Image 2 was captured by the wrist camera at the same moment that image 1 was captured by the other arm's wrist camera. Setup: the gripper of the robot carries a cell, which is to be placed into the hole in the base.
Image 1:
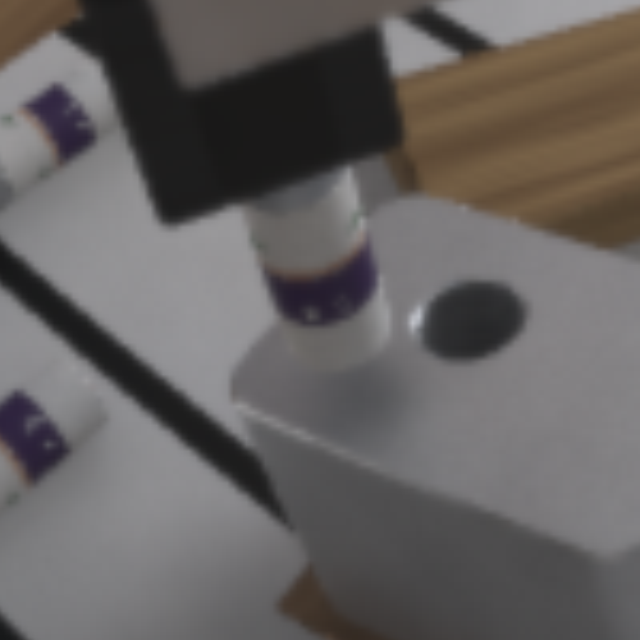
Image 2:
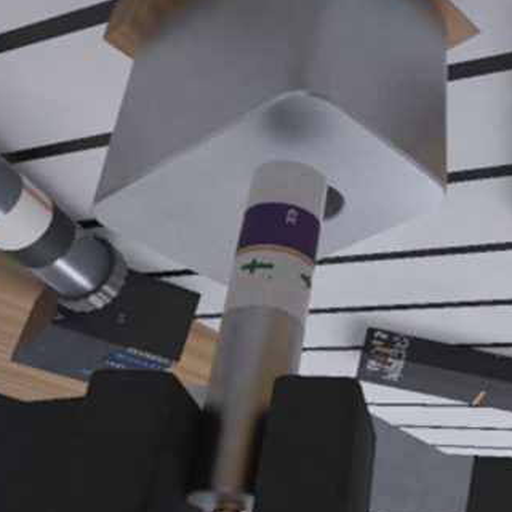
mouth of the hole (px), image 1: (469, 318)
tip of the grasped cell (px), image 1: (339, 333)
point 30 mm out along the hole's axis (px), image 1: (402, 89)
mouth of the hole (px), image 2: (307, 202)
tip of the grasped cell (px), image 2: (290, 179)
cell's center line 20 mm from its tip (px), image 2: (266, 309)
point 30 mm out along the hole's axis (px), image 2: (287, 384)
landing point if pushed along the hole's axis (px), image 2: (293, 151)
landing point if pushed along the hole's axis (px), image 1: (351, 366)
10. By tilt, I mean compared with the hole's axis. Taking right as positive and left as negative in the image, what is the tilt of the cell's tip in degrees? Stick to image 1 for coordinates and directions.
-2.6°
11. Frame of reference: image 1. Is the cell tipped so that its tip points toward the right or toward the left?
Its tip points toward the left.
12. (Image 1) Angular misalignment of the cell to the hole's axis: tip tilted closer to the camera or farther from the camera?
farther
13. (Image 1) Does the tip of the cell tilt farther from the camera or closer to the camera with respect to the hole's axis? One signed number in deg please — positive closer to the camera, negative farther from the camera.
-2.8
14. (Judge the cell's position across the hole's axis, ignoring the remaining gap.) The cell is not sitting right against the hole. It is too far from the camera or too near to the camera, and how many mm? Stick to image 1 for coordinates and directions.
Too near to the camera, by 1.2 mm.
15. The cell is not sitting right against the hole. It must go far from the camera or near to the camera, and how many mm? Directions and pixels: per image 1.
Far from the camera, by 1.2 mm.
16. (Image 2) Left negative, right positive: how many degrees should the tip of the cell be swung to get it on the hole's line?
-2.5°
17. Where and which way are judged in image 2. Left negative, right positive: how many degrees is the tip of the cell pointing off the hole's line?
2.5°
